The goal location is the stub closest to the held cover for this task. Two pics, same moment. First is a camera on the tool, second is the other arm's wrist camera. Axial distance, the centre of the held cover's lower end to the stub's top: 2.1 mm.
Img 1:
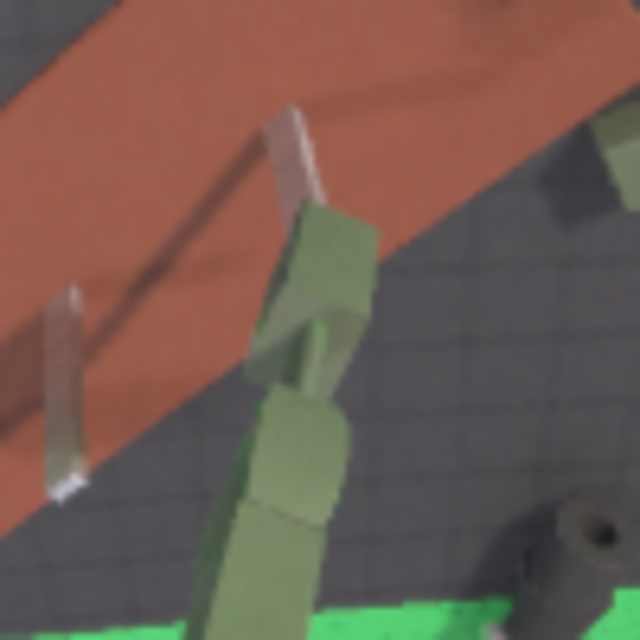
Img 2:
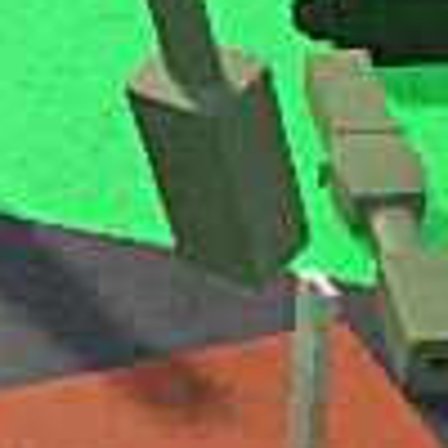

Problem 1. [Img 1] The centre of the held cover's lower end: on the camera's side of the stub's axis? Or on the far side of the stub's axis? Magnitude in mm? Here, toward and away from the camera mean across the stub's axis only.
camera's side, 8.8 mm

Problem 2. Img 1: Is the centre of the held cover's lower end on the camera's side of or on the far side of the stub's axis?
camera's side

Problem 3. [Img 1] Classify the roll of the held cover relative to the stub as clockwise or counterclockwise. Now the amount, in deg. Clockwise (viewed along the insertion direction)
counterclockwise, 28°

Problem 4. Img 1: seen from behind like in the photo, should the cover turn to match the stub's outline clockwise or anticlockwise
clockwise

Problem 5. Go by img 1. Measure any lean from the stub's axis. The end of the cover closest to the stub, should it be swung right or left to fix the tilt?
It should be swung left.

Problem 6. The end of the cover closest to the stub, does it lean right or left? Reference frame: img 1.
It leans right.

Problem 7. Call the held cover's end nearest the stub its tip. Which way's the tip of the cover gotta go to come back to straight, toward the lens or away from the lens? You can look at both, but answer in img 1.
Toward

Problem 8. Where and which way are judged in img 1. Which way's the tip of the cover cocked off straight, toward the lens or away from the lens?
Away
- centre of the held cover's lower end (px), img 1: (323, 256)
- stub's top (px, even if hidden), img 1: (325, 301)
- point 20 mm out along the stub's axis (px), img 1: (347, 405)
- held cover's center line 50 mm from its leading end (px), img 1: (277, 476)
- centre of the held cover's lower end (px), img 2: (245, 250)
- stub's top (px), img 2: (318, 279)
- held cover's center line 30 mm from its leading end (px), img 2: (181, 24)
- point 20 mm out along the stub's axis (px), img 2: (331, 119)
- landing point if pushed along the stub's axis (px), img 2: (245, 265)
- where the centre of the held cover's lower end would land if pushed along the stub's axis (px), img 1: (321, 246)

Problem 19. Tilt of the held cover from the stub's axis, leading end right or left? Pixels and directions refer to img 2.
right
